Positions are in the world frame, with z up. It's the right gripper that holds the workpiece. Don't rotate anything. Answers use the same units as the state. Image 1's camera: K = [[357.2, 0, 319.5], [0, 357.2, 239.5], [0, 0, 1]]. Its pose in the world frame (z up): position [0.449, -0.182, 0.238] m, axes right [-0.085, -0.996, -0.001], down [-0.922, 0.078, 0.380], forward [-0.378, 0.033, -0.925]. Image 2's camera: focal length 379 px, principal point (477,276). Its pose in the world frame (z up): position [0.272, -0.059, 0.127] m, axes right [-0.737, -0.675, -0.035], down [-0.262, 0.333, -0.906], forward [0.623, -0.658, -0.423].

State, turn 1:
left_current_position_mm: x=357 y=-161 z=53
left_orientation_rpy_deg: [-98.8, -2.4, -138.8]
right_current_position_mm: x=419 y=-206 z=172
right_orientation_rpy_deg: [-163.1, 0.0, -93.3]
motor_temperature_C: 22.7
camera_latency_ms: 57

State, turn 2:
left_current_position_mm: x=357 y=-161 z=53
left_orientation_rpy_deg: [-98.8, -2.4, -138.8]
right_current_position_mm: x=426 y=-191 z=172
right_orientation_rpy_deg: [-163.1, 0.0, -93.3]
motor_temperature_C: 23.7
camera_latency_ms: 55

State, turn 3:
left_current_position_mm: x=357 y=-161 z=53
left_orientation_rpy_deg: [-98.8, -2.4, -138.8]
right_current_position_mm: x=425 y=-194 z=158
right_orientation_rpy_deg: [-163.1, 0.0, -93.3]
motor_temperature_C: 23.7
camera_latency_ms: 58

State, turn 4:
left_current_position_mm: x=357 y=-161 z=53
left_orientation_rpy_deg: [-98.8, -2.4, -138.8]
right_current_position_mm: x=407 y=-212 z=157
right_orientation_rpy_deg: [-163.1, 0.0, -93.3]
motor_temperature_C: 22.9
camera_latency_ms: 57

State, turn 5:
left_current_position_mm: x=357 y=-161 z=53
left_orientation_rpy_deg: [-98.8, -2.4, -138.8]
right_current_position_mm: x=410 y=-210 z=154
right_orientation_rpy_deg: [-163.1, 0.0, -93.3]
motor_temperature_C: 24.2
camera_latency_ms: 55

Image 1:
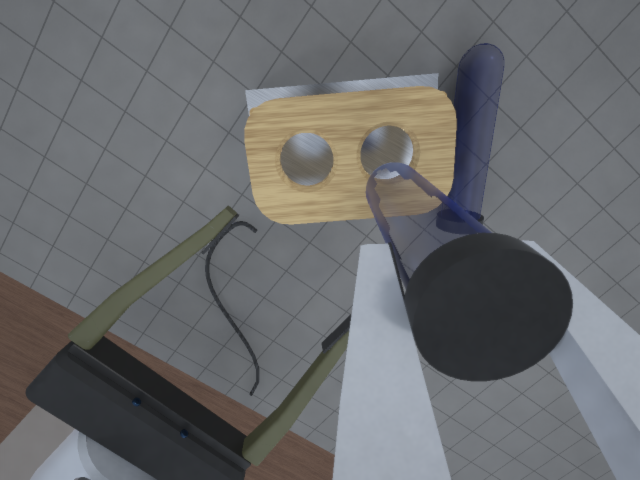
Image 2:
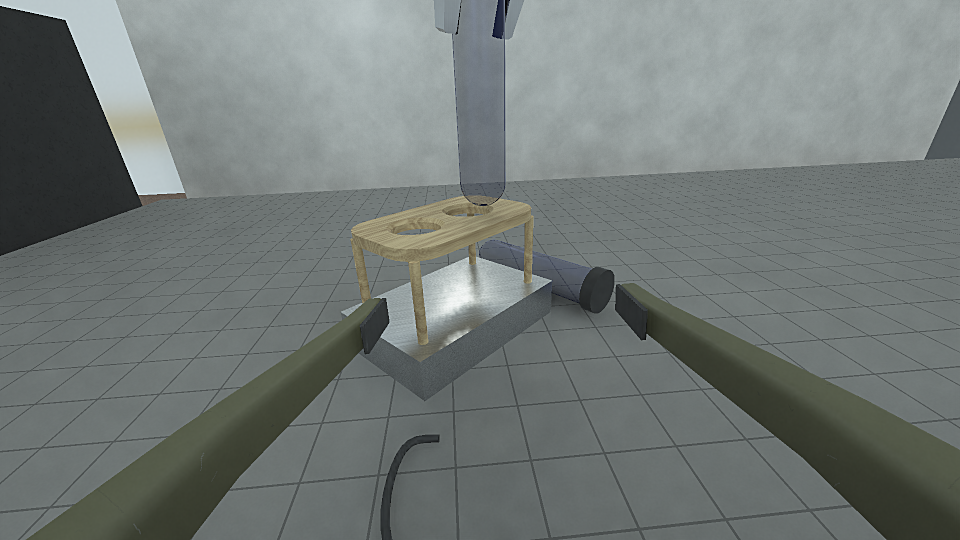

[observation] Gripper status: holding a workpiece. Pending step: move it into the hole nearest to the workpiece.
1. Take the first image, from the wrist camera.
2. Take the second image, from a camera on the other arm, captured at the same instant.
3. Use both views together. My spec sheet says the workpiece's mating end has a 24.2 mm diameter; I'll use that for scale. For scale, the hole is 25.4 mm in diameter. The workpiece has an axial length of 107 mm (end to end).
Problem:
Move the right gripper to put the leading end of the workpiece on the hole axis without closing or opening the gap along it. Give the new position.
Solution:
x=423 y=-211 z=154
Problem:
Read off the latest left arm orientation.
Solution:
[-98.8, -2.4, -138.8]
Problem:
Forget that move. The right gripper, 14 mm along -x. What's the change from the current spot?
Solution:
x=-14 y=0 z=0
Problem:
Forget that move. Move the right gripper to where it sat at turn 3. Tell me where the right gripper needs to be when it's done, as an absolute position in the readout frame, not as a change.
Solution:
x=425 y=-194 z=158
